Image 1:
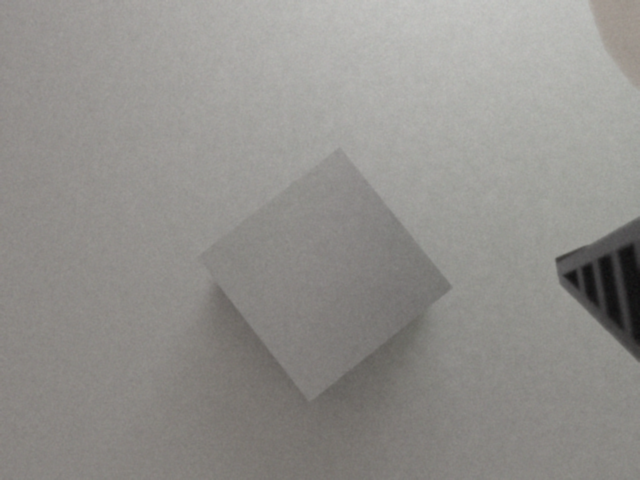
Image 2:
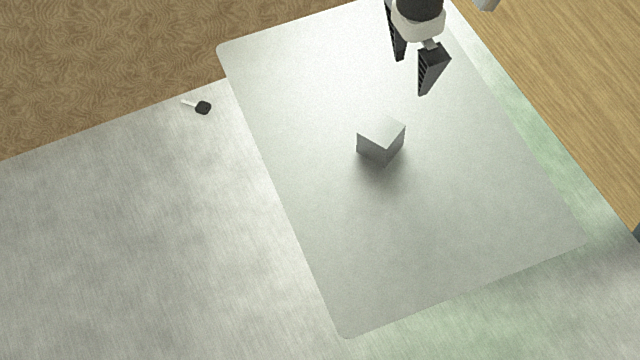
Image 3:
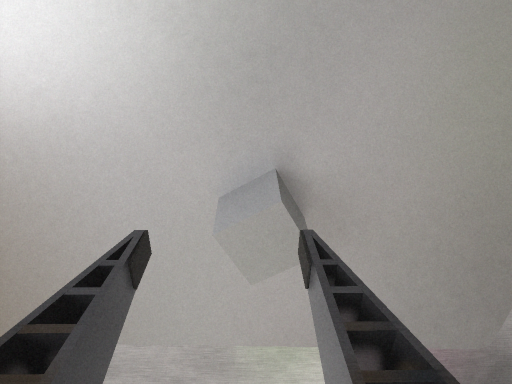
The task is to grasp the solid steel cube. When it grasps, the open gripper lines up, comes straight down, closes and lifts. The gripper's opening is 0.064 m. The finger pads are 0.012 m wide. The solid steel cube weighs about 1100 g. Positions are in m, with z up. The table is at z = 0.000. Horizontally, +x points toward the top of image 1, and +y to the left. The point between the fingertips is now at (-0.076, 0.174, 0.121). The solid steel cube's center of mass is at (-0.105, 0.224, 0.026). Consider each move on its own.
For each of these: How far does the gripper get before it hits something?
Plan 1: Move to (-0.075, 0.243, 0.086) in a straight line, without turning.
All the way
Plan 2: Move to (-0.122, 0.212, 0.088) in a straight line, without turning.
All the way
